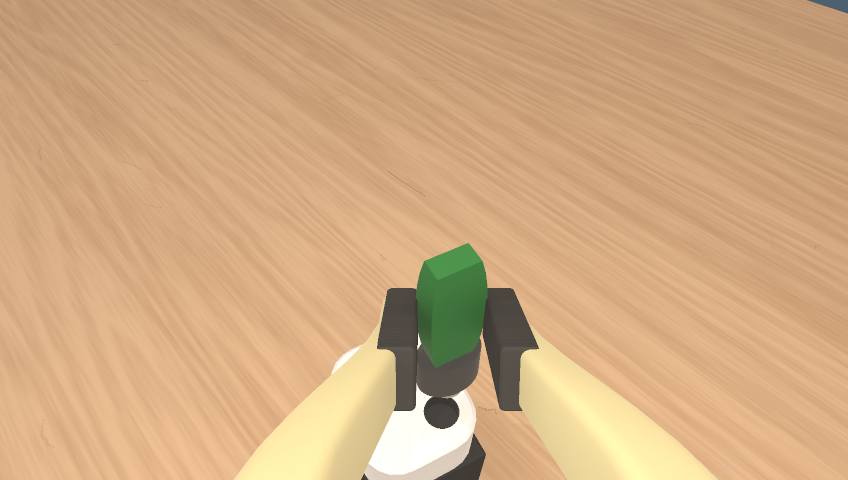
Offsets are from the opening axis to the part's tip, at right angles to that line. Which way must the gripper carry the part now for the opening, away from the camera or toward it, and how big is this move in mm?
Toward the camera, 4 mm.
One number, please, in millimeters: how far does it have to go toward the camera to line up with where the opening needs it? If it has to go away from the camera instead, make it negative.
+4 mm
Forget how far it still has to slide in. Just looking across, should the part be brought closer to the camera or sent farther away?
closer
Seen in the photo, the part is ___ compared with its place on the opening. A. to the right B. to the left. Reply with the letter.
A
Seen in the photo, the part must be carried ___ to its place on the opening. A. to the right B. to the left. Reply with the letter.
B
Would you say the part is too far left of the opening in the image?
No
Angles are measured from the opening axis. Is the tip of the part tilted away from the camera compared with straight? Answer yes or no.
no
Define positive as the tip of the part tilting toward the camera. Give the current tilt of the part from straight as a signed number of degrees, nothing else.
3.2
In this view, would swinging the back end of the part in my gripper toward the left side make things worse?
Yes
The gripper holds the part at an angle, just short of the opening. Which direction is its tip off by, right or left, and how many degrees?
Right, 2.0 degrees
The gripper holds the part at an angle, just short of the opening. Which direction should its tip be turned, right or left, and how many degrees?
Left, 2.0 degrees
